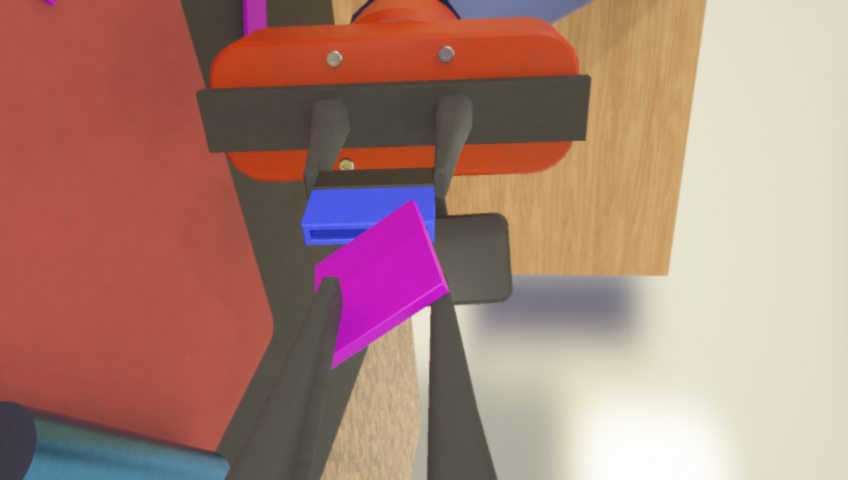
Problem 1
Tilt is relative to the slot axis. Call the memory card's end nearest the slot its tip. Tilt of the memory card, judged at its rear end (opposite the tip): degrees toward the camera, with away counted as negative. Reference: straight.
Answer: 11°

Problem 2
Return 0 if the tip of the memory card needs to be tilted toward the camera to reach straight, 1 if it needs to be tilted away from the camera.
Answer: 0

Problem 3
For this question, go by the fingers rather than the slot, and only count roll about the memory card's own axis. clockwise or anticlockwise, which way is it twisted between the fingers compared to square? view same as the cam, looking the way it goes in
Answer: anticlockwise

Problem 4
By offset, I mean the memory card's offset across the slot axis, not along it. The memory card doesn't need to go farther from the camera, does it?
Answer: Yes, it does.

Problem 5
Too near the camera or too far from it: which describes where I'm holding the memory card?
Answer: Too near the camera.

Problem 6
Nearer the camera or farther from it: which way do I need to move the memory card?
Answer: Farther from it.

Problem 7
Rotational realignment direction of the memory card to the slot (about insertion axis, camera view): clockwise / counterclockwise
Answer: clockwise

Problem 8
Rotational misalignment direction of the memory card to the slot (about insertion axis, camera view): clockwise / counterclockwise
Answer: counterclockwise

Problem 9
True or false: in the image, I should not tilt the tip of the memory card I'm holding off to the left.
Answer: True
